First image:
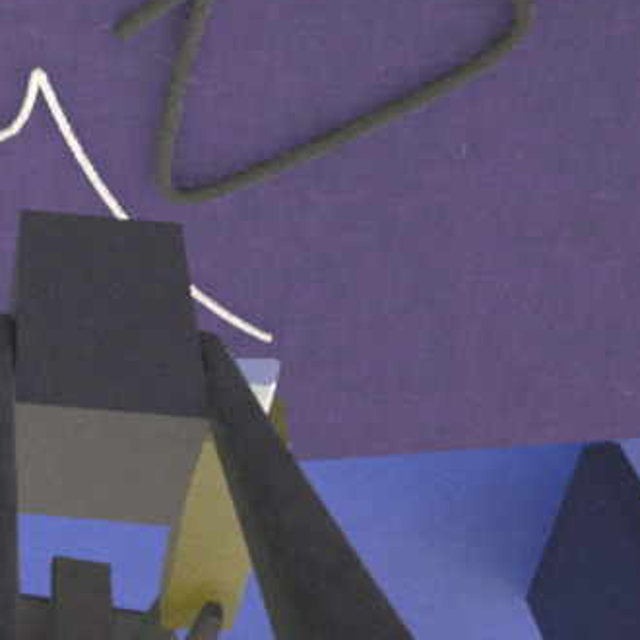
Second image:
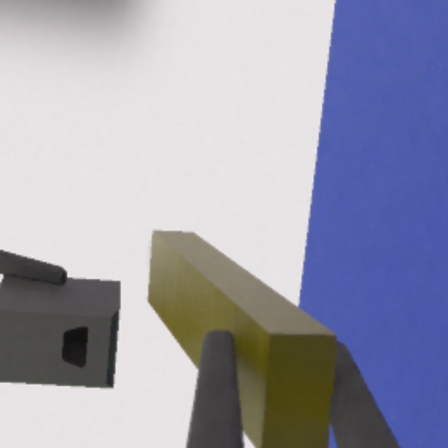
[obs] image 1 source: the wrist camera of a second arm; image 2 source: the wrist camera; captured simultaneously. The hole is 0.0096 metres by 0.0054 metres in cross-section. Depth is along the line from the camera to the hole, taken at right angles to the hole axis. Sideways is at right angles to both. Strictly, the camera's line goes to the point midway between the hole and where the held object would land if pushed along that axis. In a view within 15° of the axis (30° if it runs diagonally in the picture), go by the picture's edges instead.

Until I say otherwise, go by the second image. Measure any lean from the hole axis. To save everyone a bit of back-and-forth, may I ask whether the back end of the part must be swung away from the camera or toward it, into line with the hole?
Away
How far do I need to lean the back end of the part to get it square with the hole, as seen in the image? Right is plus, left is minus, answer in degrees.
-8.1°
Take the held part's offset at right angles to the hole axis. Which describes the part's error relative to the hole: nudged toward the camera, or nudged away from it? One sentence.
It's nudged toward the camera.
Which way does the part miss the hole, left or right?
right
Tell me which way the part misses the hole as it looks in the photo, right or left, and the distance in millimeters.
Right, 16.8 millimeters
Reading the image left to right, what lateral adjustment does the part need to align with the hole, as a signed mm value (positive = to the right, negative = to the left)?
-16.8 mm
